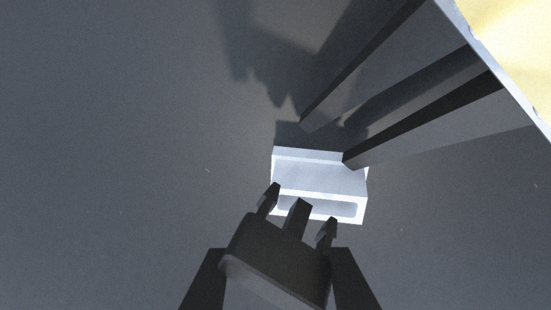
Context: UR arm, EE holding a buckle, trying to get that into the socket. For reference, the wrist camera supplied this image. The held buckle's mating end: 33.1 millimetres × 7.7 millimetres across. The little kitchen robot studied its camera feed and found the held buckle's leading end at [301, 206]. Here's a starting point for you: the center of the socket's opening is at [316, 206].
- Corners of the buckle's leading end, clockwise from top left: [274, 181], [338, 219], [328, 230], [266, 192]
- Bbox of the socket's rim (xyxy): [276, 194, 358, 218]
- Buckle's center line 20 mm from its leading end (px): [288, 241]
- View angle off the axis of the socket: 41°
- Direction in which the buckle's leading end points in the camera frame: [0.30, -0.54, 0.79]
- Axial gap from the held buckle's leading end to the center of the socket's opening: 9.6 mm
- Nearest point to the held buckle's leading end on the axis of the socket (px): [315, 221]
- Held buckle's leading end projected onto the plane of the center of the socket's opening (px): [303, 191]
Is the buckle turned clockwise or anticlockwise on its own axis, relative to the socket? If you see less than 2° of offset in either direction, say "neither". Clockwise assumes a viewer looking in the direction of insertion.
Clockwise
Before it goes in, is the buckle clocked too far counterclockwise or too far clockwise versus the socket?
clockwise
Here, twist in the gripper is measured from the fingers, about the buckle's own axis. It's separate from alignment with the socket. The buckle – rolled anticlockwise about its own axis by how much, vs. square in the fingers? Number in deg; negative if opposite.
-27
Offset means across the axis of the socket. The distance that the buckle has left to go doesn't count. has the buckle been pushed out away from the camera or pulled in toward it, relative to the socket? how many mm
pulled in toward the camera, 7.8 mm
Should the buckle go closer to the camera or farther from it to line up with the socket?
Farther
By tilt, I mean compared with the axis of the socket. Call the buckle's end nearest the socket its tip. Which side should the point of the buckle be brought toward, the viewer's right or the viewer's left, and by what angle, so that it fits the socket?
The viewer's left, 10°
